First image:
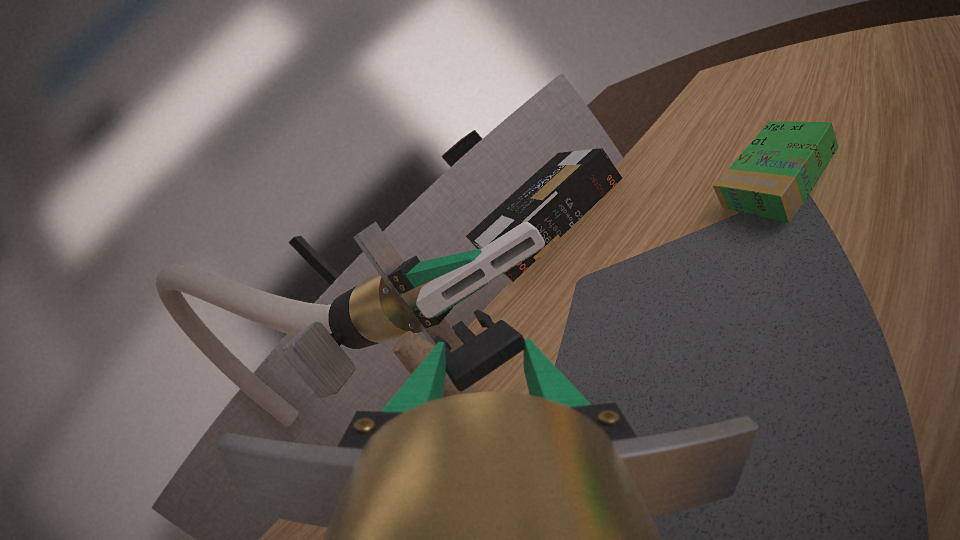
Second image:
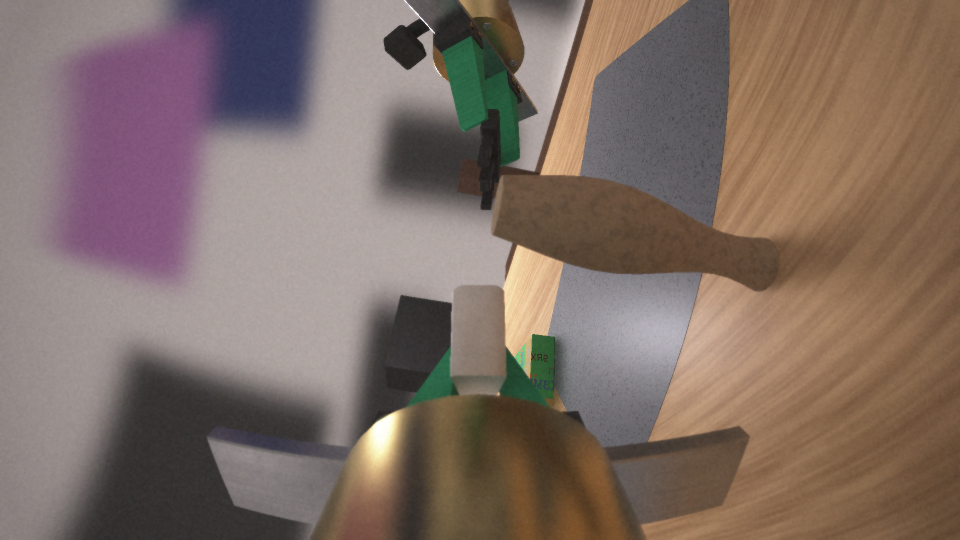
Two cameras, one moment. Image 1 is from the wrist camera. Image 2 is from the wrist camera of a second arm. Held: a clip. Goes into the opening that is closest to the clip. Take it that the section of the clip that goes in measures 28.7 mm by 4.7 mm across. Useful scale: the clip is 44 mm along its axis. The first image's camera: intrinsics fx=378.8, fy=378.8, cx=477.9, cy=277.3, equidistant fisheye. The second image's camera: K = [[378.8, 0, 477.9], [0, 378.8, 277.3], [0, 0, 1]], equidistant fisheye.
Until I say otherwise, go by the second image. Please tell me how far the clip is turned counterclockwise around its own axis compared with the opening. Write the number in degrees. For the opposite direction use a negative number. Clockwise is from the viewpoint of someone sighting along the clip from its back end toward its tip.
-4.6
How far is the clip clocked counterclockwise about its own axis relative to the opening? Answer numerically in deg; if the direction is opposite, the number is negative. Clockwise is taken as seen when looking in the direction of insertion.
-4.6
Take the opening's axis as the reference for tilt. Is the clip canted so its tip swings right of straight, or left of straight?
Left
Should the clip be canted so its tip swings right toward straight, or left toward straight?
Right
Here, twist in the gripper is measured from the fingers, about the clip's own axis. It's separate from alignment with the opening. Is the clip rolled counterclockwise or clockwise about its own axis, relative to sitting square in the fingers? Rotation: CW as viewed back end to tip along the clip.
counterclockwise
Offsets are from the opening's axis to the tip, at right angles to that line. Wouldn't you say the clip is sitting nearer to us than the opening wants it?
Yes
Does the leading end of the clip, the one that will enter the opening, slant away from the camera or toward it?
toward
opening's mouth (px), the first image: [463, 284]
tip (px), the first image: [458, 327]
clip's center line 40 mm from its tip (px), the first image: [487, 359]
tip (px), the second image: [484, 186]
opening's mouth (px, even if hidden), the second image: [477, 316]
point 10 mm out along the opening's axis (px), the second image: [477, 291]
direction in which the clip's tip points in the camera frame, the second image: [-0.11, 0.77, -0.63]
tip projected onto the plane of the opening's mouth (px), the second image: [485, 313]
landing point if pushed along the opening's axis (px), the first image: [459, 292]
